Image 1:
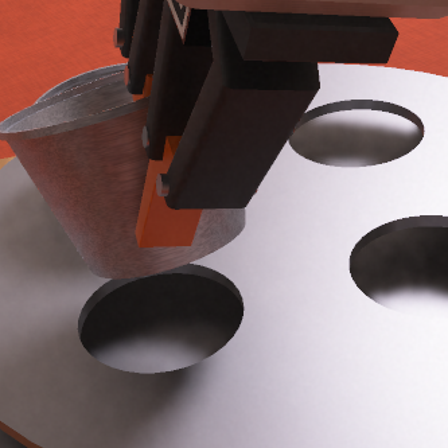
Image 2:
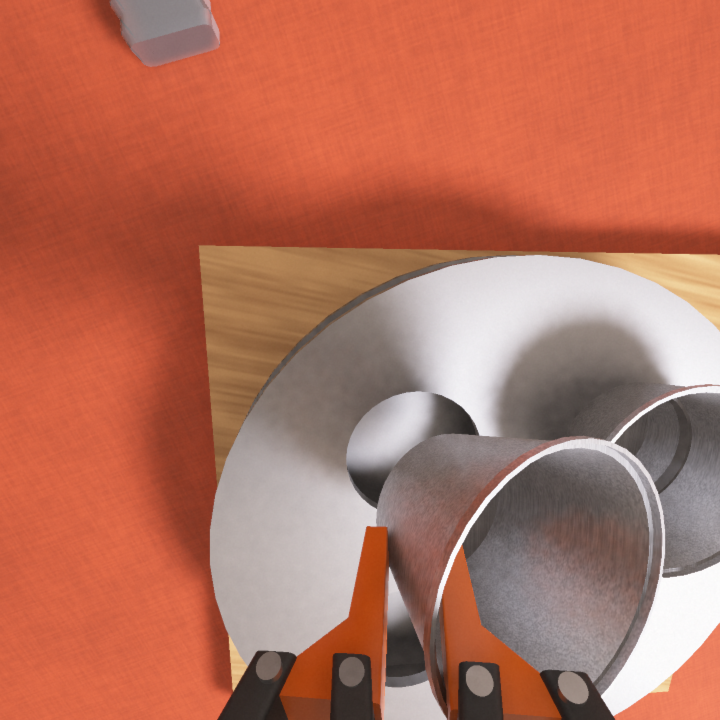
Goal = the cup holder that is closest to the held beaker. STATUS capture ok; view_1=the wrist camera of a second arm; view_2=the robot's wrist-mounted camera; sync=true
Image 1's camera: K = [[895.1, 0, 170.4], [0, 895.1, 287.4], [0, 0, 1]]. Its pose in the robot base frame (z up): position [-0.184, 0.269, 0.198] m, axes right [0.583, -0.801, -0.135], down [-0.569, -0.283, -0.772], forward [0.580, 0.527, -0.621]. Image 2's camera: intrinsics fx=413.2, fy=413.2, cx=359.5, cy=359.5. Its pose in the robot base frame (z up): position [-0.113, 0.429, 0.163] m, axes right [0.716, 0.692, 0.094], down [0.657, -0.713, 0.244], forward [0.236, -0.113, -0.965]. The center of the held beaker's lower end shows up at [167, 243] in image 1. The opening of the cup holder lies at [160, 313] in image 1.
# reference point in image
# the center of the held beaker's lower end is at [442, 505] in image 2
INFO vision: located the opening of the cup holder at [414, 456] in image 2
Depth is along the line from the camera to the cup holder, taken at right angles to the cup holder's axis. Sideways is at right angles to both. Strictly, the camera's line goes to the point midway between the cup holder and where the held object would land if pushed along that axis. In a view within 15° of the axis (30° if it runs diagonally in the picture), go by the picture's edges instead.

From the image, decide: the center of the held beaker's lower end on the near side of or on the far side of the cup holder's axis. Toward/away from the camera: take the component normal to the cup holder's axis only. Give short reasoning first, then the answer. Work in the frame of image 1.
Image 1: leading end at [167, 243], cup holder at [160, 313]
Image 2: leading end at [442, 505], cup holder at [414, 456]
Let g be the gap along the axis, d the offset away from image 1's camera, and s the offset to the right in image 1
s ≈ 5.4 mm
In image 1 it looks 18.4 mm out along the axis: 0.77 g + 0.64 d - 0.01 s = 18.4
In image 2 it looks 1.2 mm across the axis (right is positive): 0.9 d - 0.44 s = 1.2
Solving: g = 20.7 mm, d = 4.0 mm
Final answer: far side
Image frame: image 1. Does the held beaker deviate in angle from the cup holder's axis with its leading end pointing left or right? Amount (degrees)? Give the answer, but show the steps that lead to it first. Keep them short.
Leading end at [167, 243]
30 mm back along its center line: [133, 137]
If it were straight, that would be at [150, 146]
The difference has a component of 15.4 px left
At about 3.94 px/mm, that's 15.4 / 3.94 = 3.9 mm
Its back end leans asin(3.9 / 30) = 7° that way, so its leading end points right
Final answer: right, 7 degrees
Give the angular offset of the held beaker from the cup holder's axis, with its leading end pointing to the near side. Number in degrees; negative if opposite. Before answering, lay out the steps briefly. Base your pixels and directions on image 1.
If it were straight, the held beaker would be seen about 54° from end-on
It's seen about 73° from end-on
Its back end leans 73 - 54 = 19° to the far side, so its leading end points to the near side
Final answer: 19
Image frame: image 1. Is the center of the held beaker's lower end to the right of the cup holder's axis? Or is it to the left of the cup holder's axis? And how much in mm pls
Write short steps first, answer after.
Leading end at [167, 243], cup holder at [160, 313]
Gap along the axis ≈ 20.8 mm
Pushed straight in, it lands at [177, 301]
Its miss has a component of 19.0 px right
Scale that way ≈ 3.54 px/mm
Offset = 19.0 / 3.54 = 5.4 mm
Final answer: right, 5.4 mm
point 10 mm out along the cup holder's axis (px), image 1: [155, 286]
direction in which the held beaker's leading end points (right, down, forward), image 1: [0.29, 0.89, 0.34]
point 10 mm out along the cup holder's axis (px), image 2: [421, 471]
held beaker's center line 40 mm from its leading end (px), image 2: [552, 585]
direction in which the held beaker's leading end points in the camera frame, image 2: [-0.40, -0.10, 0.91]
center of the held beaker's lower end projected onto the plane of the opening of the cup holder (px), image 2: [424, 470]
